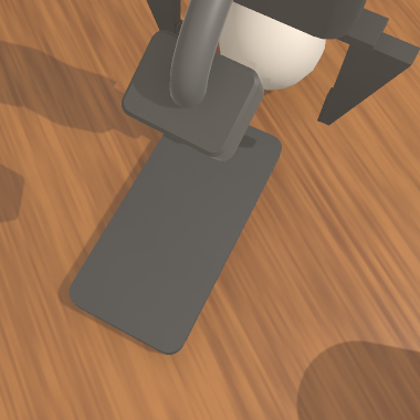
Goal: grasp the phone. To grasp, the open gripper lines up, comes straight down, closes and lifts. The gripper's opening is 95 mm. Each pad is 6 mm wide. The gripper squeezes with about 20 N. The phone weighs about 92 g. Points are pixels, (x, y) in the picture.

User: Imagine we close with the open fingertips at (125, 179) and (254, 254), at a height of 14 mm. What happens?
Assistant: The fingers miss it, and close on air.
